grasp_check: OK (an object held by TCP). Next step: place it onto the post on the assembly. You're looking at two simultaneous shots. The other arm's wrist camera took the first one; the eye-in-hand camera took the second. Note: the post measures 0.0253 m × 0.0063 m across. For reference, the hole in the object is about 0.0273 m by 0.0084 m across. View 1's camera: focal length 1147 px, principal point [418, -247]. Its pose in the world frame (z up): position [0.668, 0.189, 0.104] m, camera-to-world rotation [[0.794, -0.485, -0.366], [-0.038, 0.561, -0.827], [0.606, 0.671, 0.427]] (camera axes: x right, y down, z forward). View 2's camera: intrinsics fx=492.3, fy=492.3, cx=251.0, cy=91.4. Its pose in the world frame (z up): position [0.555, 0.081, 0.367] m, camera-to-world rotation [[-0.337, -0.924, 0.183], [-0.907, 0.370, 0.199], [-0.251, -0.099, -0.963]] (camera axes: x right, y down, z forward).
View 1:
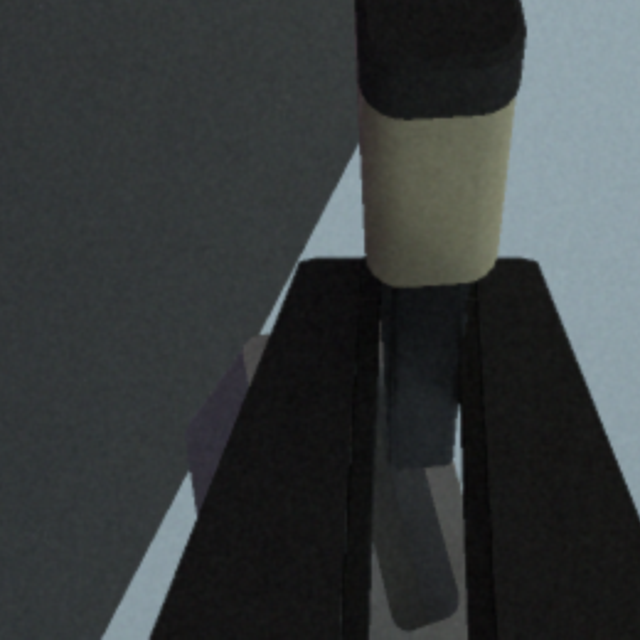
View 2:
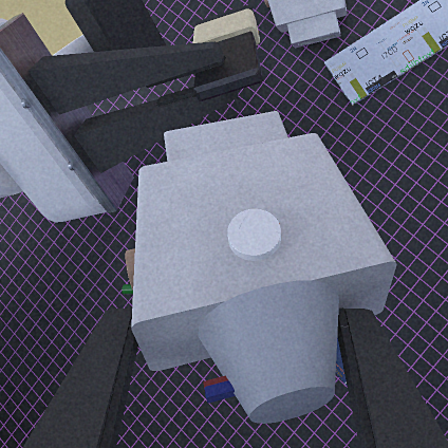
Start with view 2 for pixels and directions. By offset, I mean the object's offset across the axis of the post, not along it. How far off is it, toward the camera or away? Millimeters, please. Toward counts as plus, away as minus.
-2.5 mm
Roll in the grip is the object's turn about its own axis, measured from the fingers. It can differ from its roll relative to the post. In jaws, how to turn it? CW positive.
+3°
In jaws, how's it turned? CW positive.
-3°
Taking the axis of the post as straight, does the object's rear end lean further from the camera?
Yes
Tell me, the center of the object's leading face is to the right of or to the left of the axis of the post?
Left
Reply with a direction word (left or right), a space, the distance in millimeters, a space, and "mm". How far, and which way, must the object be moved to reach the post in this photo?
right 2.3 mm
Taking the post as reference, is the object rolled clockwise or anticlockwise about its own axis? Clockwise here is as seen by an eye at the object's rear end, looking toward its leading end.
Clockwise
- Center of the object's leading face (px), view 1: [395, 488]
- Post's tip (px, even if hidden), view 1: [411, 342]
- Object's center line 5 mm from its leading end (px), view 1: [385, 501]
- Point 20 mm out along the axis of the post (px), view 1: [409, 425]
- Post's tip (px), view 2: [228, 87]
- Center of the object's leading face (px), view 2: [223, 138]
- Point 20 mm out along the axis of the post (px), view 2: [229, 115]
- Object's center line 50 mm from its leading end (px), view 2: [262, 287]
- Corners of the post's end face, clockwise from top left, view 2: [196, 91], [256, 72], [260, 82], [200, 101]
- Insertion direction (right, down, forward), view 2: [-0.07, -0.48, 0.88]
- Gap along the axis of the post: 2.98 cm
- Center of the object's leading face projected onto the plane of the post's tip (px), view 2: [222, 93]
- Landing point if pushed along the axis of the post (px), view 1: [397, 372]
